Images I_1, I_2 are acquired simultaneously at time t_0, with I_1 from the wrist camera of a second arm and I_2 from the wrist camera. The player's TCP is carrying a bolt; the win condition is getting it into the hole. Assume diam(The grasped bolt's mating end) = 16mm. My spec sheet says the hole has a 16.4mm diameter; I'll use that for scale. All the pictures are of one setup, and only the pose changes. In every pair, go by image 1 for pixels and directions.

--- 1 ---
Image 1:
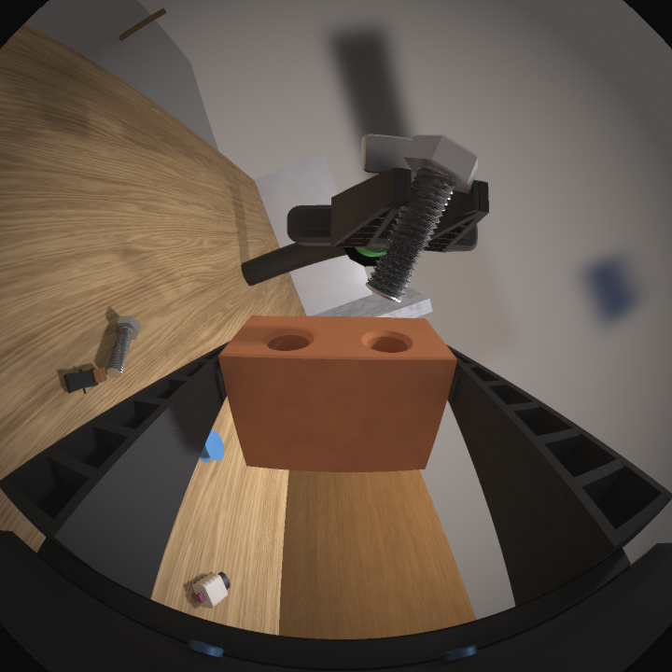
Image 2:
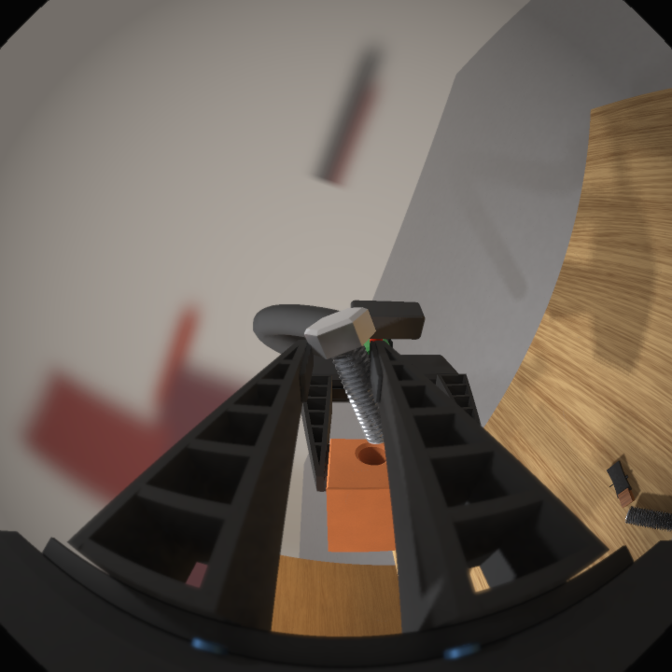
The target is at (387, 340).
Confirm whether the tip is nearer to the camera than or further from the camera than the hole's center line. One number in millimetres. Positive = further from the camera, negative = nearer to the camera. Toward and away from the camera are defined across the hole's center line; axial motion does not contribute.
6
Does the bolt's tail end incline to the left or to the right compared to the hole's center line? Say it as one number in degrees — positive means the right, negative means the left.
21.5
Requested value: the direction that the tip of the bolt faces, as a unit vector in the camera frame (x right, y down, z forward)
[-0.38, 0.84, 0.37]

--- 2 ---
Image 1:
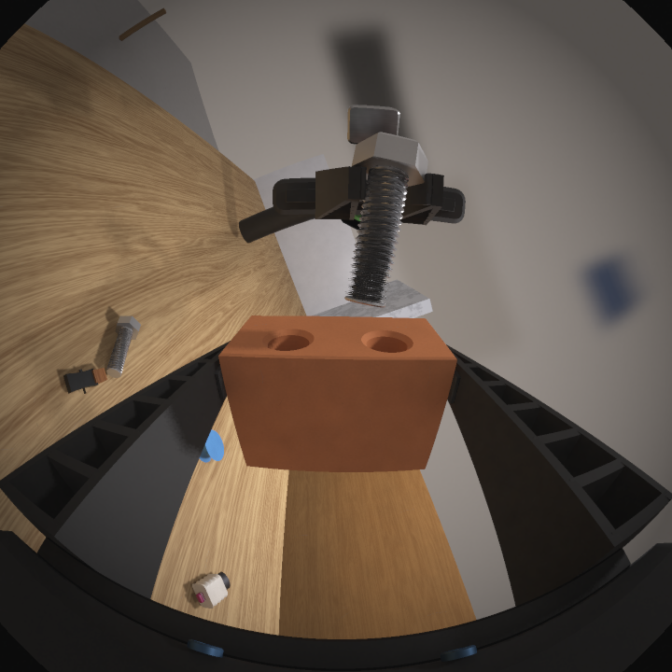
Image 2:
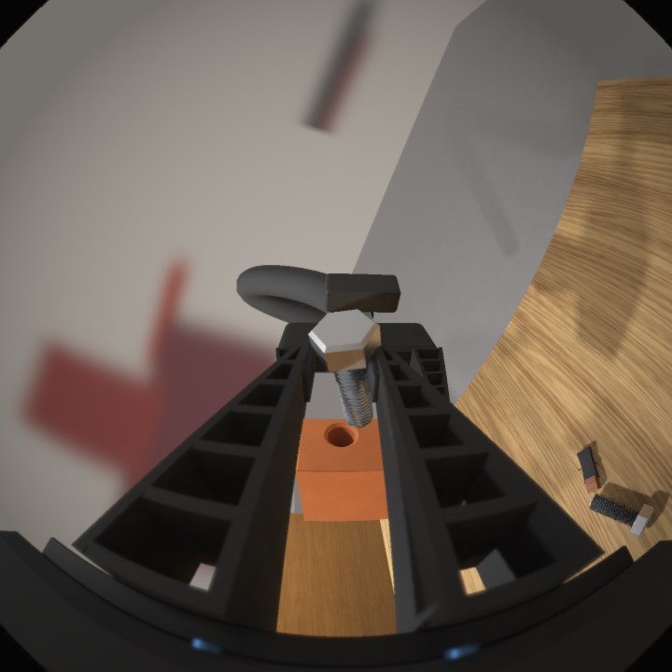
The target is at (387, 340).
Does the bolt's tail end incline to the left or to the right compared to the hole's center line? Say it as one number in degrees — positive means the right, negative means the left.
7.9
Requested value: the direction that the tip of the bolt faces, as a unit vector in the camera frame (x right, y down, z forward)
[-0.18, 0.96, 0.20]

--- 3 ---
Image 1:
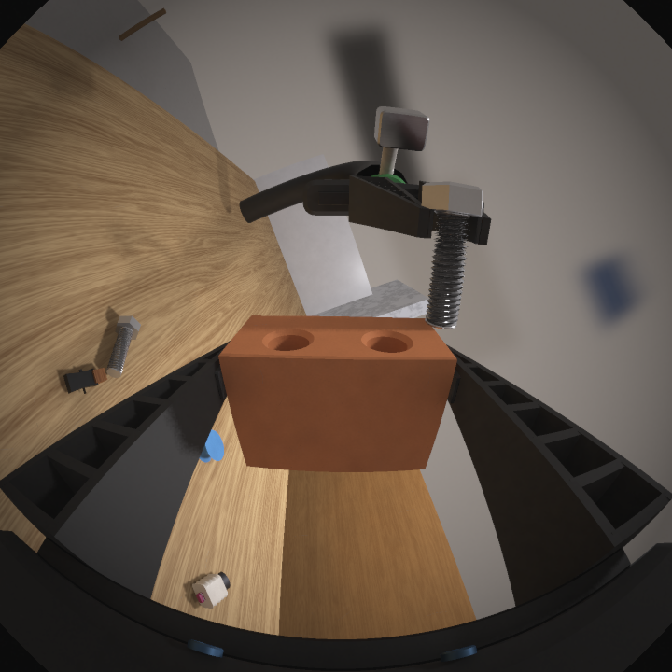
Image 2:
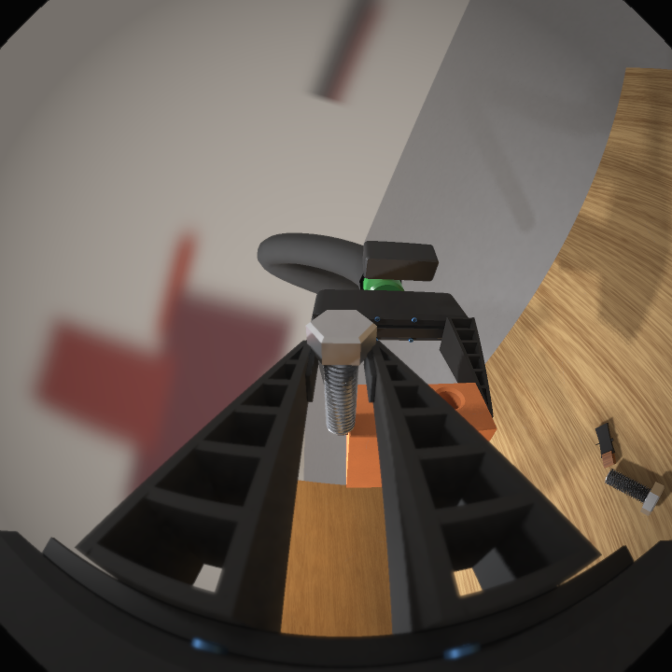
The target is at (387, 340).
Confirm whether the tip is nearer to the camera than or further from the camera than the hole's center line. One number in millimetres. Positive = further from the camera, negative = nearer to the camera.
27
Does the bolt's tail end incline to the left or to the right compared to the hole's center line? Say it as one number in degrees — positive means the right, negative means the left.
0.0
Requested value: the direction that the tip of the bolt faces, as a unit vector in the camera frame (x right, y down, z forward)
[-0.01, 0.91, 0.41]

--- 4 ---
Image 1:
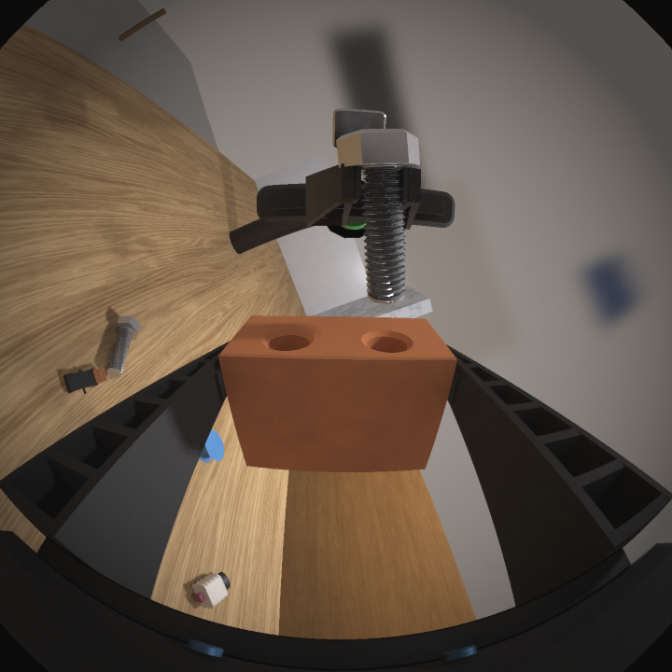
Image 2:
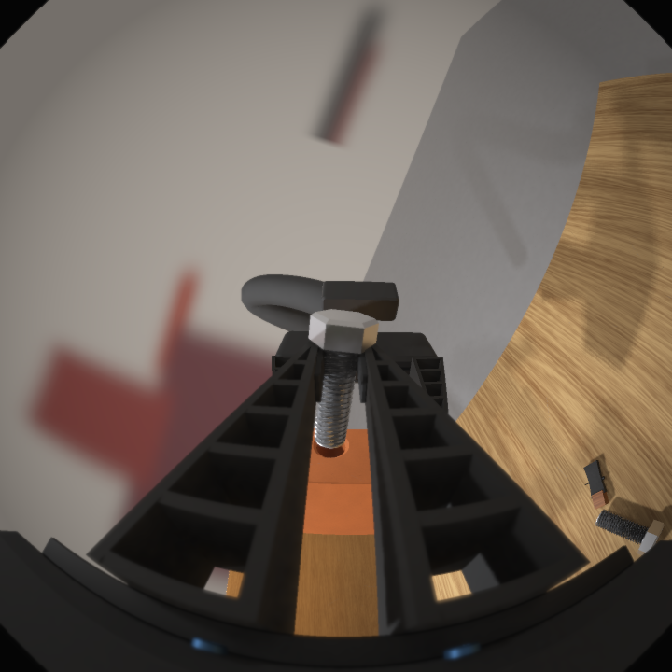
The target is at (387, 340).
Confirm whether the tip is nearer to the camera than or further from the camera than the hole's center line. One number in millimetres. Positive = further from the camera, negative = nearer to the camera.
10
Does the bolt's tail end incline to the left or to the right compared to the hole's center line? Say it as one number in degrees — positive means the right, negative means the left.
-4.5
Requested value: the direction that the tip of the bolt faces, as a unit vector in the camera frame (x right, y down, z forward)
[0.10, 0.84, 0.53]

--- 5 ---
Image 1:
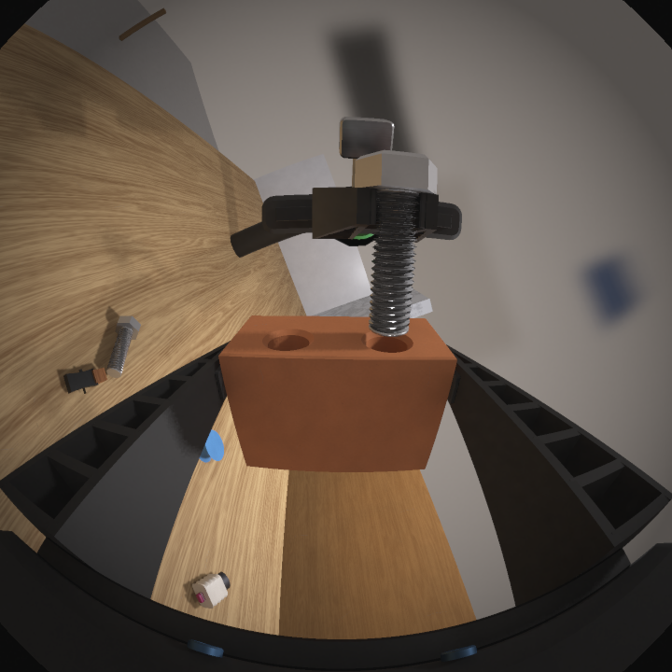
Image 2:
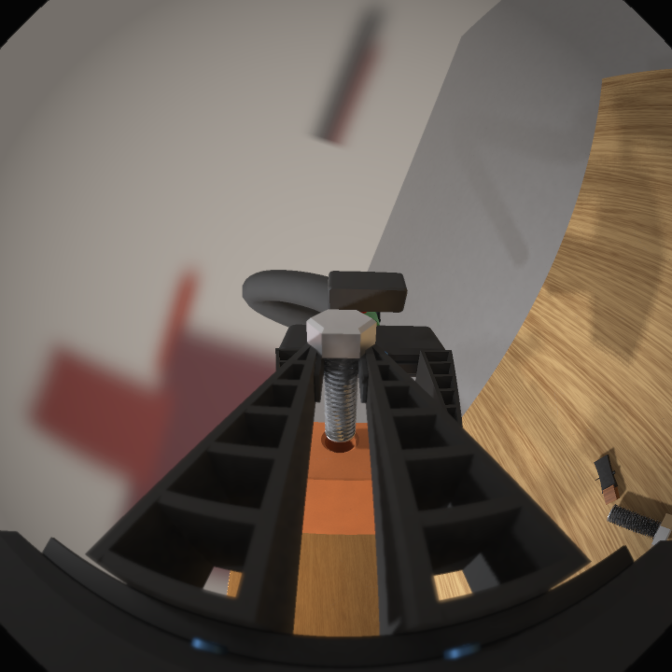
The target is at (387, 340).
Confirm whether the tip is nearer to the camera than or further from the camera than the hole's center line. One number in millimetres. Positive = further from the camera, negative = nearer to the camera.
0
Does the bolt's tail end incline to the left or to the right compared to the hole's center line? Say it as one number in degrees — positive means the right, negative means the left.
0.0
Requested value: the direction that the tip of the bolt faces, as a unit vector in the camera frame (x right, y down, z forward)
[-0.01, 0.91, 0.41]
